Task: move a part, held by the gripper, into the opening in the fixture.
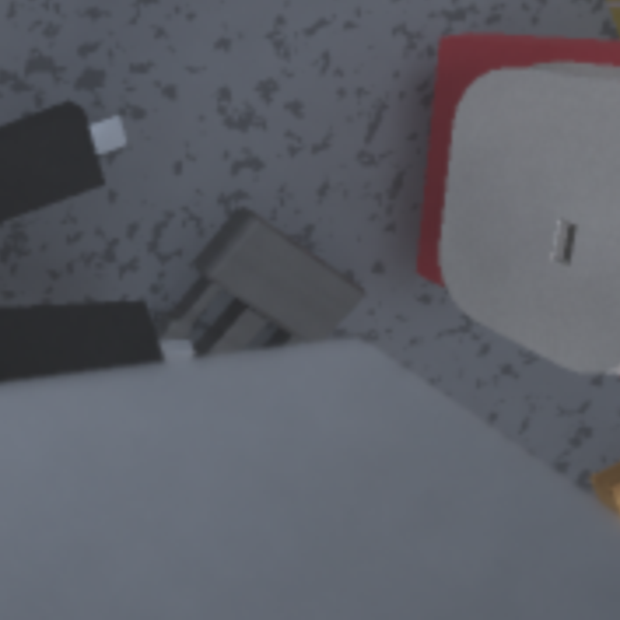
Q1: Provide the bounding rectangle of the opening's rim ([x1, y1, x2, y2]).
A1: [552, 220, 575, 266]
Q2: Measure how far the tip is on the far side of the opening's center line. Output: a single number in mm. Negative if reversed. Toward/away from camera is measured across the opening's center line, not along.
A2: 4
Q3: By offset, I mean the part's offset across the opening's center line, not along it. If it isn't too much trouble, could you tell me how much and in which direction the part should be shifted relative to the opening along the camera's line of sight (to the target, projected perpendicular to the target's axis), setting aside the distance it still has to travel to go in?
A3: 4 mm toward the camera
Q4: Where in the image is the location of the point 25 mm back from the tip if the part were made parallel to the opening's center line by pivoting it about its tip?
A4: (33, 376)
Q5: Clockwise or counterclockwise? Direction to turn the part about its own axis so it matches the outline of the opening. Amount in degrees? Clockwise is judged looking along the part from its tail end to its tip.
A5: Counterclockwise, 30°
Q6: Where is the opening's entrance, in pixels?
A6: (563, 243)
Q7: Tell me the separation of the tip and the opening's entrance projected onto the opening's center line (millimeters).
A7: 58 mm
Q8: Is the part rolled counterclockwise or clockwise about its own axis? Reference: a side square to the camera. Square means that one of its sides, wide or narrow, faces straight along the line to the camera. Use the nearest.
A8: Counterclockwise
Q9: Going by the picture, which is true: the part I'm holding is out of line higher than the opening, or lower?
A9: lower
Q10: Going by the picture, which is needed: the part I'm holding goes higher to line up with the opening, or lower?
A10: higher
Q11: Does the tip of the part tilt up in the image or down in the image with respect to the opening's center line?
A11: Down
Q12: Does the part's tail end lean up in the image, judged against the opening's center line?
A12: Yes
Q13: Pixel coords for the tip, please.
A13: (186, 356)
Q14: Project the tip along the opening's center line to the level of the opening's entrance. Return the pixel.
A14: (554, 308)
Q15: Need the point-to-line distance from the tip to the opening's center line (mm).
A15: 11 mm
